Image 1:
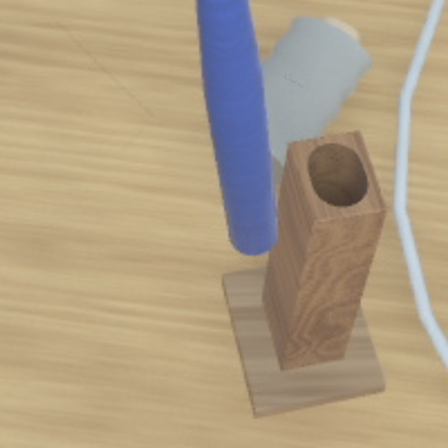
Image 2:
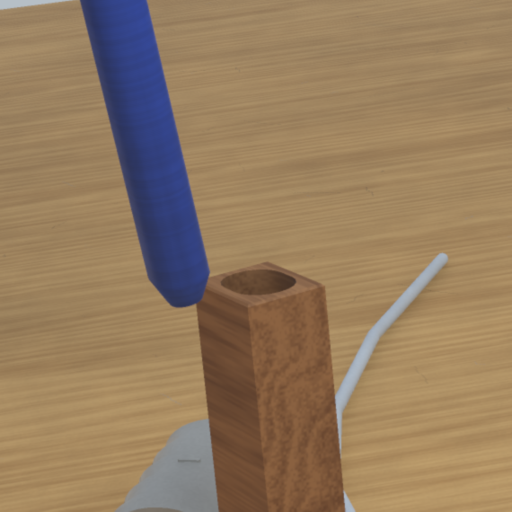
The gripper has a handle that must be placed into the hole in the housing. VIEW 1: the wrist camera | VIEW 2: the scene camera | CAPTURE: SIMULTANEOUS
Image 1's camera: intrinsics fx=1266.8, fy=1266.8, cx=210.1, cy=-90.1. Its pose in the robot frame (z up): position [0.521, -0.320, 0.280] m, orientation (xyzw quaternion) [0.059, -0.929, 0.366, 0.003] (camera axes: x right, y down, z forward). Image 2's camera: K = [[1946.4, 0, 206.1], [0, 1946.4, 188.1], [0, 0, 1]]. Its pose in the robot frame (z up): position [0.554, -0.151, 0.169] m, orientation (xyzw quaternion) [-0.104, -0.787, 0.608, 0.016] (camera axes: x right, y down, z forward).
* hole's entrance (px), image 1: (337, 174)
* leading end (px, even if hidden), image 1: (254, 233)
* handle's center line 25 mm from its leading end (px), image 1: (245, 168)
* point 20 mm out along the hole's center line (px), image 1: (351, 115)
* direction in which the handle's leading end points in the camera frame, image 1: [0.09, 0.62, 0.78]
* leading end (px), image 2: (184, 297)
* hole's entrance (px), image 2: (258, 282)
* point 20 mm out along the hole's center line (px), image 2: (246, 164)
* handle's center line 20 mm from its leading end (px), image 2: (155, 178)
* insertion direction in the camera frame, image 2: [0.10, 0.96, 0.26]
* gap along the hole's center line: 5.1 mm
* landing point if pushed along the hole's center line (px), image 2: (187, 328)
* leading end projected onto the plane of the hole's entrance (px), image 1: (252, 247)
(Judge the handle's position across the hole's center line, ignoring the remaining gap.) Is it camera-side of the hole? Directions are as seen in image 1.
Yes.
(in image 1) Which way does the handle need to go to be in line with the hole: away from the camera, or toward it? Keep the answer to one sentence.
It needs to go away from the camera.
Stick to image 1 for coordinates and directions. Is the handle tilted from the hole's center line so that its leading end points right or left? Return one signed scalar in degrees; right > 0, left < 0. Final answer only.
6.7
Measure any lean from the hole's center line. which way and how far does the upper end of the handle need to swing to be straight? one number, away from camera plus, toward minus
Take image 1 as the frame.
+5.7°
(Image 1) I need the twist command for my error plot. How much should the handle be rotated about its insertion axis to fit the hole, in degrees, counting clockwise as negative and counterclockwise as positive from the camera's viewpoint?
11.1°
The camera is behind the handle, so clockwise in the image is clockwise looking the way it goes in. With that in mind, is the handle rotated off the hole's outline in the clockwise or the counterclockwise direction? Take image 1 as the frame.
It's rotated off in the clockwise direction.
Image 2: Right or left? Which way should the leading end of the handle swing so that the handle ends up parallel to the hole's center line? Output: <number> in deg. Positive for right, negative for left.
-6.4
